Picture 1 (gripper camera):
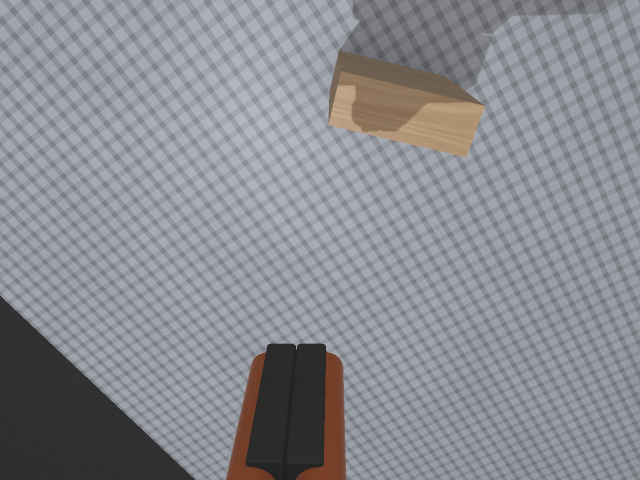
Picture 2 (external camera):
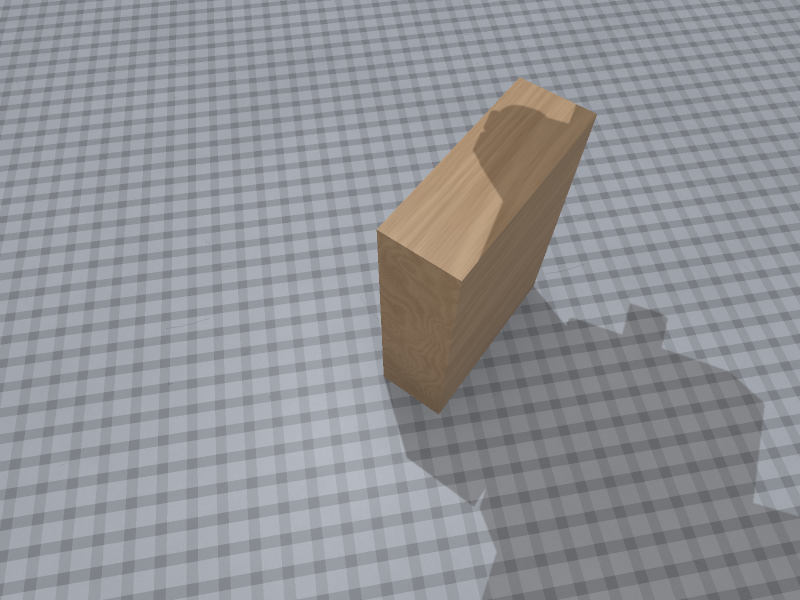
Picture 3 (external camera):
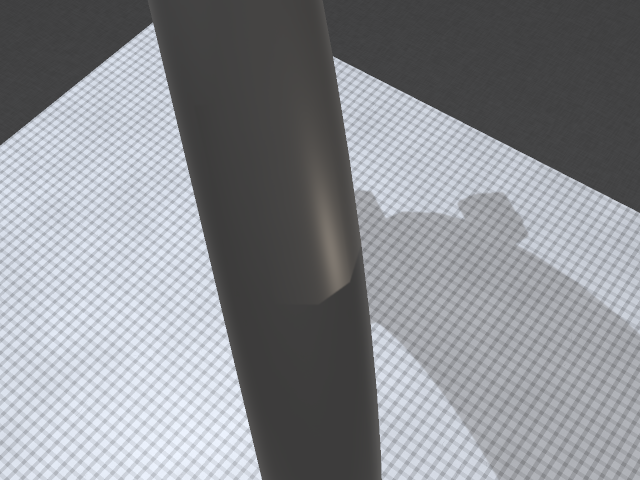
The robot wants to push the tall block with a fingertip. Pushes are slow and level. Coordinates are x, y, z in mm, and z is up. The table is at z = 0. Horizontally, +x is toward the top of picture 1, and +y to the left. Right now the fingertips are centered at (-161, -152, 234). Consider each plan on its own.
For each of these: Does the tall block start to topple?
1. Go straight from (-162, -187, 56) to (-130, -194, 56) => Yes
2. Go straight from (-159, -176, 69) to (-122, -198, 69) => Yes
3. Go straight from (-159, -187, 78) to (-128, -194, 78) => Yes
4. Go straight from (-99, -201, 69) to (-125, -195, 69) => Yes
